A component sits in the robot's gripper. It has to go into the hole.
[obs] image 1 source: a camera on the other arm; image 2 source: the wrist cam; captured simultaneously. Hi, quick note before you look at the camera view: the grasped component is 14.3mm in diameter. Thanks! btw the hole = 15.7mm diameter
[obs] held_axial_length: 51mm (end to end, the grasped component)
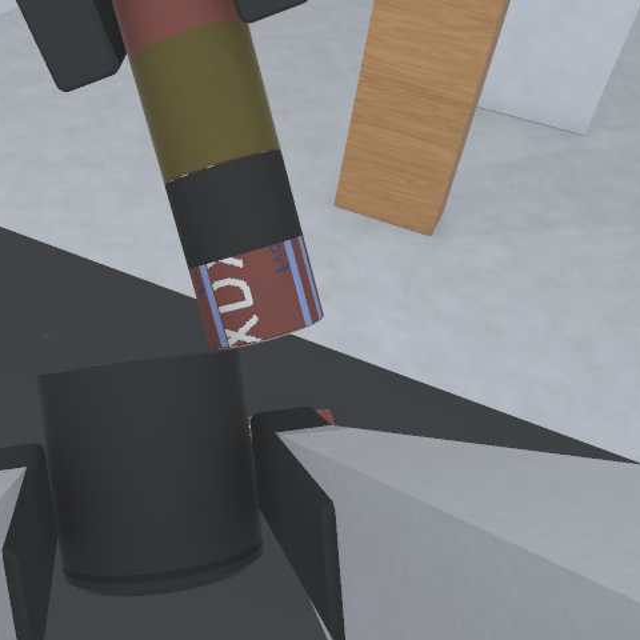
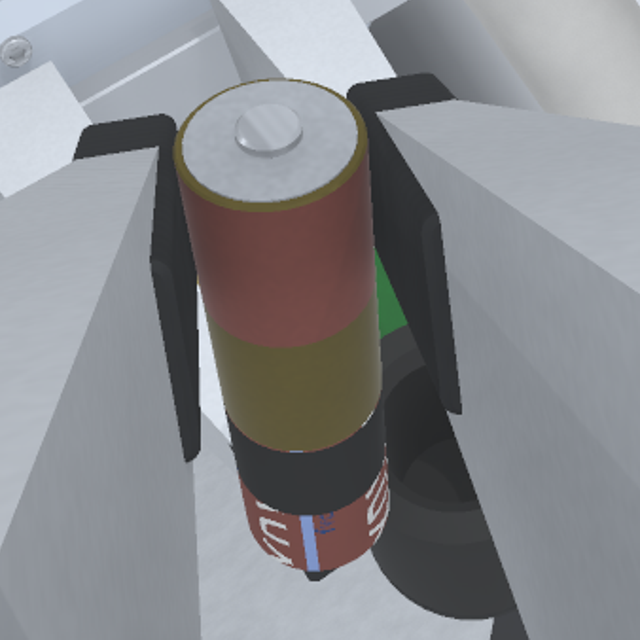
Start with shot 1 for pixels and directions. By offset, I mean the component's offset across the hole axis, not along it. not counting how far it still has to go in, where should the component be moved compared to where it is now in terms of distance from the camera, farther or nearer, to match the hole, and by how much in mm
nearer, 1 mm
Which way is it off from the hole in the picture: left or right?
Right
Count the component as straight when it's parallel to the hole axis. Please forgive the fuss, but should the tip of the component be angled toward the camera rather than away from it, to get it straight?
Yes
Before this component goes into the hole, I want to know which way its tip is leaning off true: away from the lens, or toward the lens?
Away from the lens
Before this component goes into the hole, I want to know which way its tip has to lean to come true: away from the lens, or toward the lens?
Toward the lens
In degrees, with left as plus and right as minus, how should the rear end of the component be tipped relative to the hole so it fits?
-9°
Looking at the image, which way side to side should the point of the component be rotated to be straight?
Left
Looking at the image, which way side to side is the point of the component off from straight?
Right
